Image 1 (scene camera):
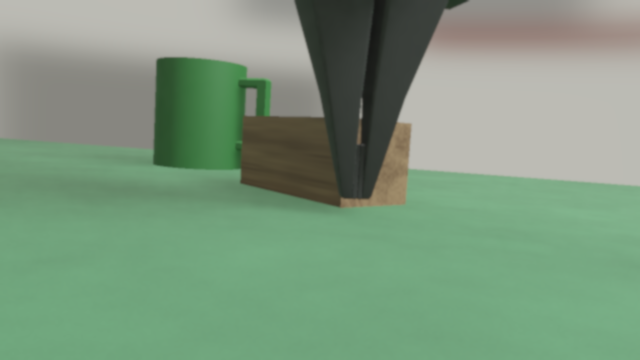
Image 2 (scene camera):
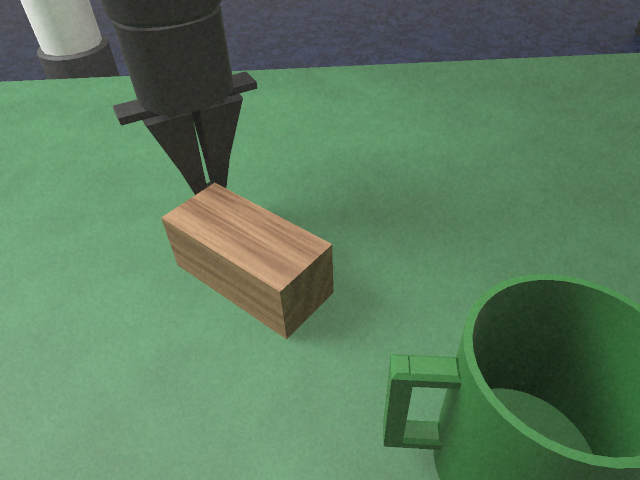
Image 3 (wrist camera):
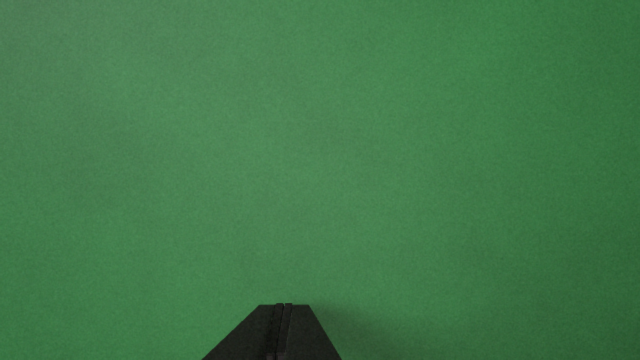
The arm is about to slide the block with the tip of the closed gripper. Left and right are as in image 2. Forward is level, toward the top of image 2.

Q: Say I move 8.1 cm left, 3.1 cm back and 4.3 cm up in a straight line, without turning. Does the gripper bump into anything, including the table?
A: No.
